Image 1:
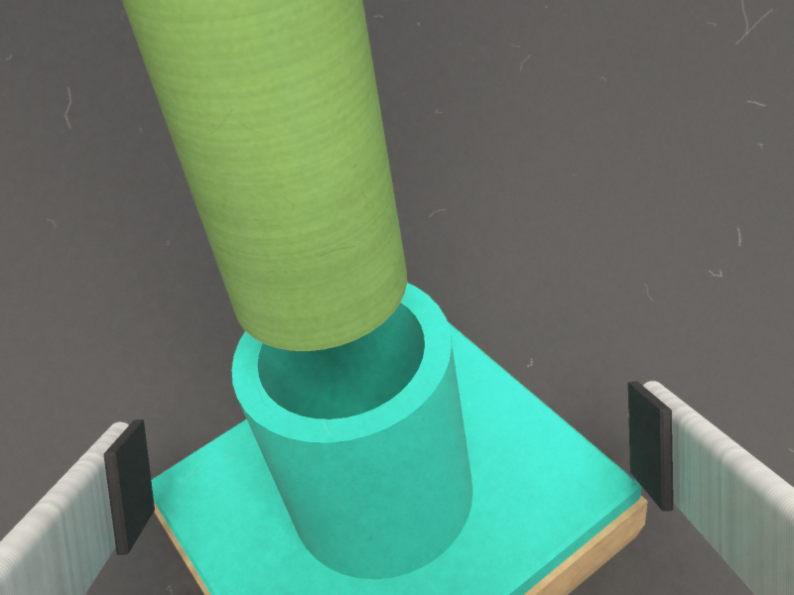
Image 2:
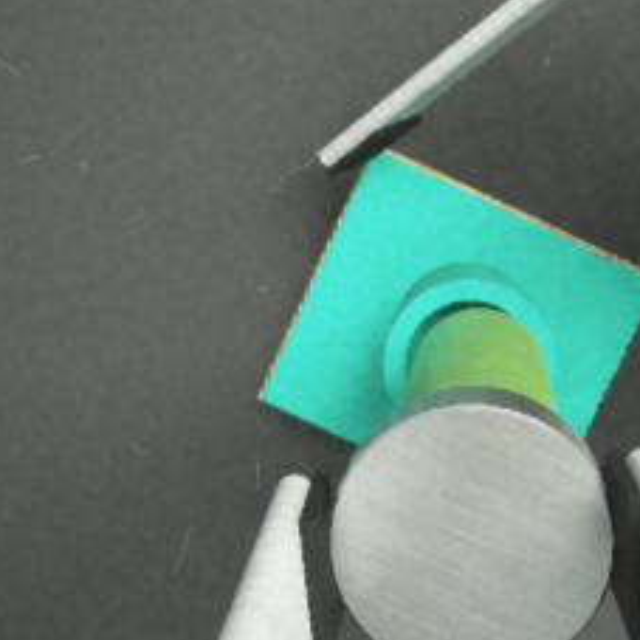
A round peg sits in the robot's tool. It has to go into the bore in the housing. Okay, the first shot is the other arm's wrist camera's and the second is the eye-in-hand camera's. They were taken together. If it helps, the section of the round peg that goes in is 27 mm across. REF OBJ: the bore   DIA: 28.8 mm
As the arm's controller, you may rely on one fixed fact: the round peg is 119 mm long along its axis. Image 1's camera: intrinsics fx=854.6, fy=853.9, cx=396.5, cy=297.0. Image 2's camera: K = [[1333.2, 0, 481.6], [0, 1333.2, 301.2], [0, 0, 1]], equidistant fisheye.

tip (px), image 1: (320,286)
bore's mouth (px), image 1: (340,350)
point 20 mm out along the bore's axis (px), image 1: (316,265)
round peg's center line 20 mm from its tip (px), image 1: (292,180)
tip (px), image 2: (479,373)
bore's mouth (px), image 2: (469,365)
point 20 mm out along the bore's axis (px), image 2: (471,381)
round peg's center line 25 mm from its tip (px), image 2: (478,396)
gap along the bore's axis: 17.3 mm
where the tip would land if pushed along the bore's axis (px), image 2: (477,359)
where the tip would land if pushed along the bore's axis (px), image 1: (341,359)
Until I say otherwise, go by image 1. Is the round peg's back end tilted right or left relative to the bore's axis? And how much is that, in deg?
right, 1°
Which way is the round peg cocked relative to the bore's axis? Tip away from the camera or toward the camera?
toward
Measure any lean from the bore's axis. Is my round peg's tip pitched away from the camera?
No.
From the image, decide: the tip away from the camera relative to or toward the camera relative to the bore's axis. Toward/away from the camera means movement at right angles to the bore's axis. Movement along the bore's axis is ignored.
toward
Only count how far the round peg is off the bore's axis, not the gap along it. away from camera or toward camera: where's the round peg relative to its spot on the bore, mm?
toward camera, 2.0 mm
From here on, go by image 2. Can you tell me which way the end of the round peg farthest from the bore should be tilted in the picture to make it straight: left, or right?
Right
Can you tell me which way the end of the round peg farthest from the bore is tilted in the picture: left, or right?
Left
